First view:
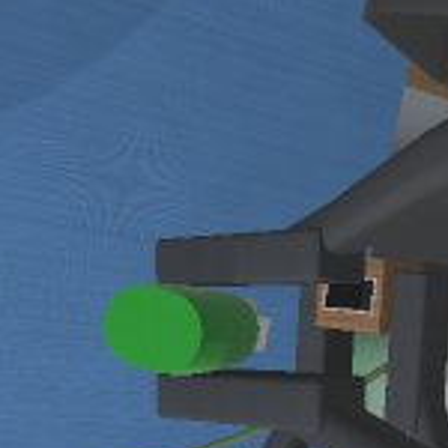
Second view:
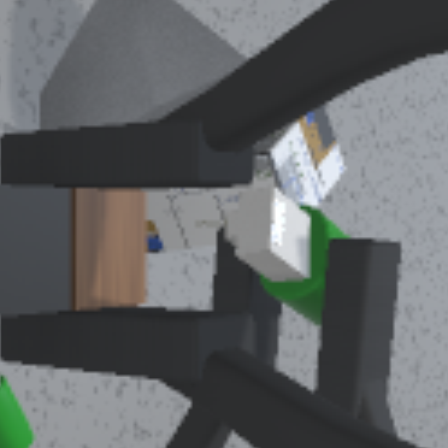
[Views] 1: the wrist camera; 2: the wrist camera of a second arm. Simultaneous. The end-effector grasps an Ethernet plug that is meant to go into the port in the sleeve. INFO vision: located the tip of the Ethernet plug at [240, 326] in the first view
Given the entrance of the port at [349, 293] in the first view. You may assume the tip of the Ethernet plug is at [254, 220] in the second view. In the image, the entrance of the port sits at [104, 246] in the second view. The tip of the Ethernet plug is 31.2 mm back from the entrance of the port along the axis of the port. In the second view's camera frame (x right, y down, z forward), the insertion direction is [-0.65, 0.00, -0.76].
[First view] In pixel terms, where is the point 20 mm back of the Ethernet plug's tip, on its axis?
[202, 327]
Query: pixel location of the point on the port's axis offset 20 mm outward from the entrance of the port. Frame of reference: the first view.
[294, 292]
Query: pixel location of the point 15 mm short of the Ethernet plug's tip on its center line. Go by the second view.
[292, 250]
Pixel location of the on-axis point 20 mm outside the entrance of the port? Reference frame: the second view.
[180, 245]
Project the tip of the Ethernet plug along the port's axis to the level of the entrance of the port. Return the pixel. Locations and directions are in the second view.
[142, 219]
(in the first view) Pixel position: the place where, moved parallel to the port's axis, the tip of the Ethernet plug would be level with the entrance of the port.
[331, 324]
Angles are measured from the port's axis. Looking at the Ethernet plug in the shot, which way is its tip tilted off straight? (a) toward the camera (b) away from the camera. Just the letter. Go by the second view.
a
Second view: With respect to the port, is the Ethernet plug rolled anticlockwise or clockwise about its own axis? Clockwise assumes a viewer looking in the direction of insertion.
clockwise
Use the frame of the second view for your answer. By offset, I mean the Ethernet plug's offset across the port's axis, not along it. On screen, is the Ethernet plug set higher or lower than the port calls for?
higher
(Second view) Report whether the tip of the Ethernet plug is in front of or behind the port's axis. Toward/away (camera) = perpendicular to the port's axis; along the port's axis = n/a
in front
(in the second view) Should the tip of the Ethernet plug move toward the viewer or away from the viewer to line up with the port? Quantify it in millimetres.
7.2 mm away
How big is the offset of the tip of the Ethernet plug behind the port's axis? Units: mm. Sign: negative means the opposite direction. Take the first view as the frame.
4.8
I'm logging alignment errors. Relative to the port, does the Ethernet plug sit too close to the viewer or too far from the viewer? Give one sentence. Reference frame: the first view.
It sits too far from the viewer.
